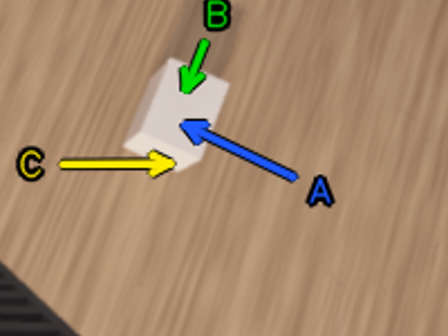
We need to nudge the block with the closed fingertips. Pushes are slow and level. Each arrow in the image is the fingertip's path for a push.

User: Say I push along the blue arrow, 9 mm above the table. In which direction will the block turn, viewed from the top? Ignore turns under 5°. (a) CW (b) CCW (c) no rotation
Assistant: c
